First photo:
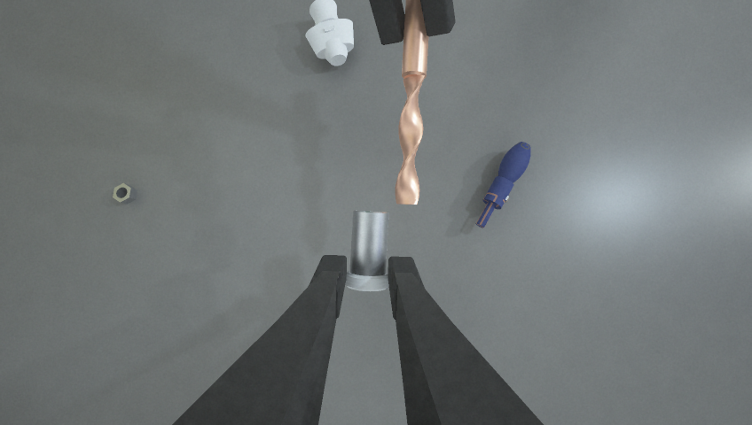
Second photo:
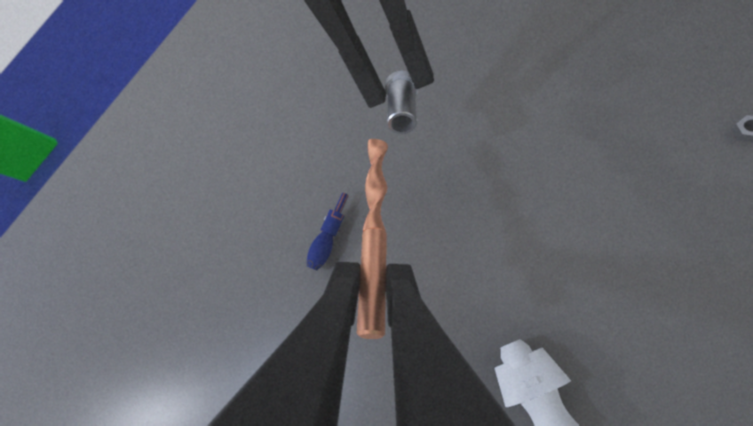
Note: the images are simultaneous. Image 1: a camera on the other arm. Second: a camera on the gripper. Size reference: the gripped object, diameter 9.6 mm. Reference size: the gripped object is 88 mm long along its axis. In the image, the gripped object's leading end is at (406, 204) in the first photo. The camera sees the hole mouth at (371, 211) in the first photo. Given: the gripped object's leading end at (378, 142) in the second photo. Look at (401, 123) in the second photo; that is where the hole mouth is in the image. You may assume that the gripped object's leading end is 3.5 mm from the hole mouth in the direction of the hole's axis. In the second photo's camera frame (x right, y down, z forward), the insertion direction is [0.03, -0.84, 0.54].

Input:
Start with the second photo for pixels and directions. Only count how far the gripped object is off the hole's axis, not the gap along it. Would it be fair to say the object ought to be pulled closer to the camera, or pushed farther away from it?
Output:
pulled
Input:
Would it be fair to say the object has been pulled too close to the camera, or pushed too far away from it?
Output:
pushed
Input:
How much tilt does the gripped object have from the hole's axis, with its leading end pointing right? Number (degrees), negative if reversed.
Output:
0
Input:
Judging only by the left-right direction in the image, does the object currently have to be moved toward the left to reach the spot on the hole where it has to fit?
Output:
No
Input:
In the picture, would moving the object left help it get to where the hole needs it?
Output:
No
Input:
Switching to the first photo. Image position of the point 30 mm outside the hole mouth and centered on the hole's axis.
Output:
(375, 131)
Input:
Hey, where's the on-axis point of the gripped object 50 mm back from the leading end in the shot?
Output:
(414, 74)
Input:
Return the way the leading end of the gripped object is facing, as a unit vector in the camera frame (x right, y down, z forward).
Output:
[-0.06, 1.00, 0.01]
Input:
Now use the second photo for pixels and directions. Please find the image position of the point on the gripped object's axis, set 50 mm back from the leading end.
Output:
(374, 235)
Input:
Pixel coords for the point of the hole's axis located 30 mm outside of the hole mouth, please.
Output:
(402, 175)
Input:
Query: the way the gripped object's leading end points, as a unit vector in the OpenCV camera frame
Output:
[0.03, -0.84, 0.54]
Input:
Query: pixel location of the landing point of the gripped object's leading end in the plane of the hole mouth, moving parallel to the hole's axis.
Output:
(378, 137)
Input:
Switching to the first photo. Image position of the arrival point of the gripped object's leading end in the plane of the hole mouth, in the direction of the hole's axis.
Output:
(406, 213)
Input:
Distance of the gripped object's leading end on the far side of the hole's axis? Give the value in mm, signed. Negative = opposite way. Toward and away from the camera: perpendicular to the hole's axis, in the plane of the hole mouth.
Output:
+3.8
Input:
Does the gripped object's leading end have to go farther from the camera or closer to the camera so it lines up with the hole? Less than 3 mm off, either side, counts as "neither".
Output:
closer
